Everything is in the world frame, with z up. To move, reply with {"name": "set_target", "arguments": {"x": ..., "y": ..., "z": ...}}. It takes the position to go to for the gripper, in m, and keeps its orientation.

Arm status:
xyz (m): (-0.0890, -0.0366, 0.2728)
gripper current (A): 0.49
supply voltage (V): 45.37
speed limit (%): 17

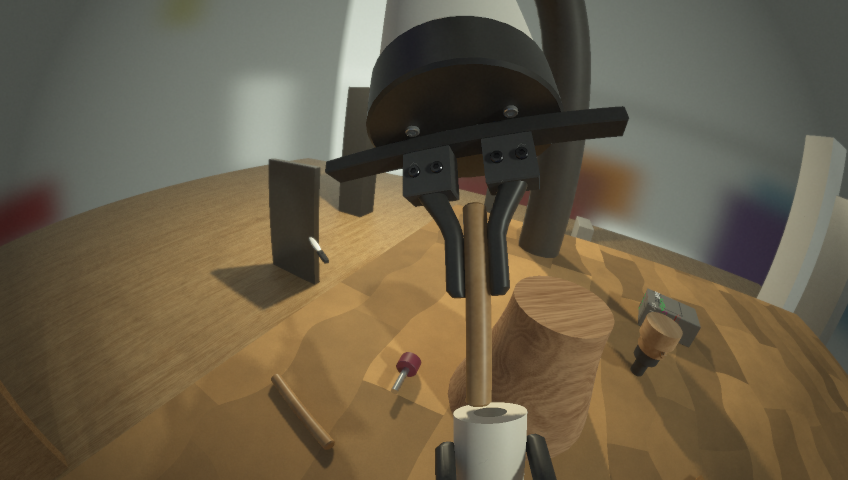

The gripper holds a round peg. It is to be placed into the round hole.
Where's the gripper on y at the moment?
-0.0366 m
